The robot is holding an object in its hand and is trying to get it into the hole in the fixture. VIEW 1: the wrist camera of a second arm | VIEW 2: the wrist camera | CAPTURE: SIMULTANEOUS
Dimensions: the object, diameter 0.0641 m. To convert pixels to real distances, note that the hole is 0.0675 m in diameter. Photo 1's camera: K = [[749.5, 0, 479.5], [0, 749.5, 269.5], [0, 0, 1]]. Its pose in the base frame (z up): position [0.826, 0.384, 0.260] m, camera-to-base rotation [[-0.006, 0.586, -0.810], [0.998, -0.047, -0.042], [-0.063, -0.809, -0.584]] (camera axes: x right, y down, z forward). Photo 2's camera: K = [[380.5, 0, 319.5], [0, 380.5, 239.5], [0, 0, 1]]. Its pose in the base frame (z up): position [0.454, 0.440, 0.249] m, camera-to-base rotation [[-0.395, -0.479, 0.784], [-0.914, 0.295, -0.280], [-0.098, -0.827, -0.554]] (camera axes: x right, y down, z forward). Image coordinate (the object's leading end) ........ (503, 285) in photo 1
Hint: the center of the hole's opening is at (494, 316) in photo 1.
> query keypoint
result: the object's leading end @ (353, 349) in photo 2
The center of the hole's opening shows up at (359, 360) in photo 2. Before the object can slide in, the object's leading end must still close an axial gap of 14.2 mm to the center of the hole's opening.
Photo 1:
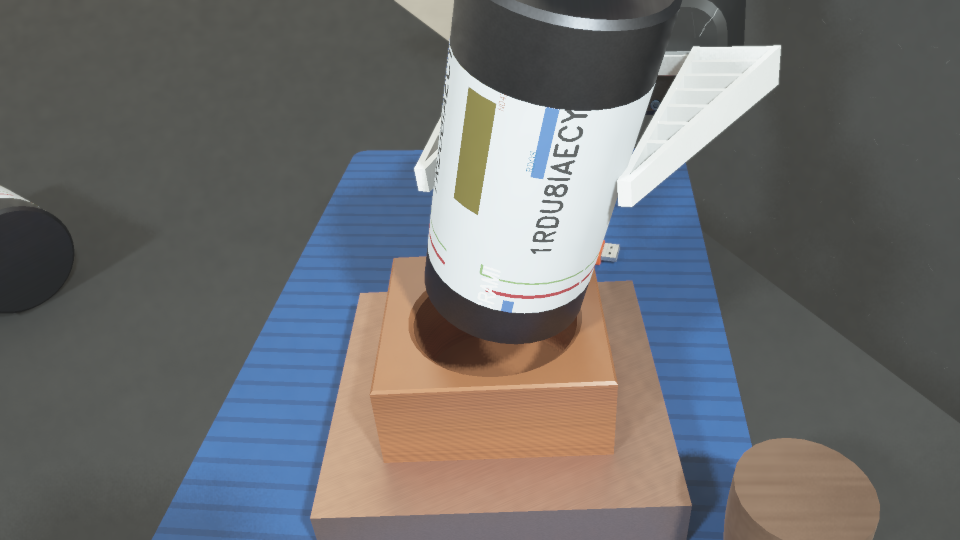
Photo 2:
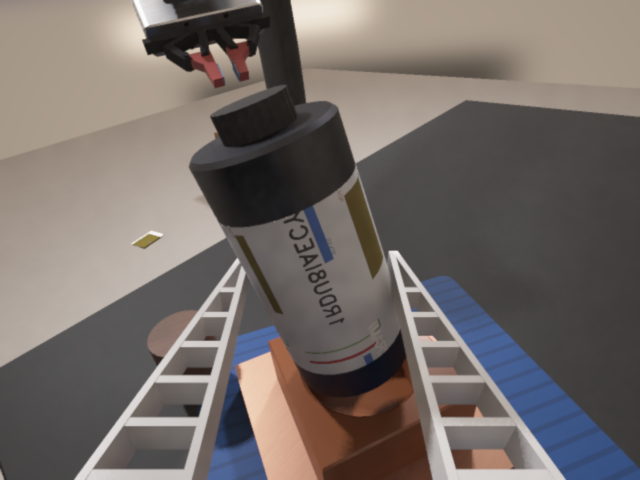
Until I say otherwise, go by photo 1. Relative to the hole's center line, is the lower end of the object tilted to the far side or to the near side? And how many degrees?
Far side, 9°
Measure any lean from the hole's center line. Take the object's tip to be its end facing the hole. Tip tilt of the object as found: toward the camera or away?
As found, the tip is tilted 9° away from the camera.
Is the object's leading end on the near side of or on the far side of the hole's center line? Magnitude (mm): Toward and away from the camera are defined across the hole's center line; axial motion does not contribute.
Far side, 1.6 mm
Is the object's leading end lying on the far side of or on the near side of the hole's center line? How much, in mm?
Far side, 1.6 mm
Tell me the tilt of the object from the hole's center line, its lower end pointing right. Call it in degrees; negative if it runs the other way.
-11
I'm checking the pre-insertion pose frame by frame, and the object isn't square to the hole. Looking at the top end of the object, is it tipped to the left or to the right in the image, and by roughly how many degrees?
To the right, about 11°
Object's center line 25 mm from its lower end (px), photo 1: (513, 239)
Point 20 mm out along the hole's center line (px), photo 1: (492, 276)
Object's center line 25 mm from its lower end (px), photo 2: (339, 317)
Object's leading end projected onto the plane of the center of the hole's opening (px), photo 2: (354, 365)
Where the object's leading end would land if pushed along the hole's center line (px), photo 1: (505, 312)
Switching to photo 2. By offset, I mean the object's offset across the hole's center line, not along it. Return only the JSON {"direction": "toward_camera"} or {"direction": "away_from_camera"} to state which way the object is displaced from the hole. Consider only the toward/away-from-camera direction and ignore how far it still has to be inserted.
{"direction": "toward_camera"}
